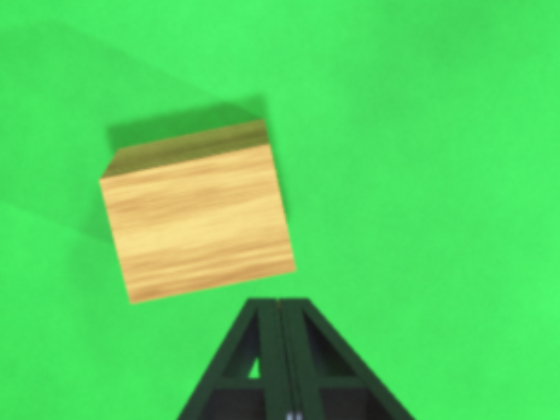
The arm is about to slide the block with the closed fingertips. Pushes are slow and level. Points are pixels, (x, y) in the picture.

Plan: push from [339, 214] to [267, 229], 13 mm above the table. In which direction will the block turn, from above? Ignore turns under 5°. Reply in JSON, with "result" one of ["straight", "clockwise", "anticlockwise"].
{"result": "clockwise"}
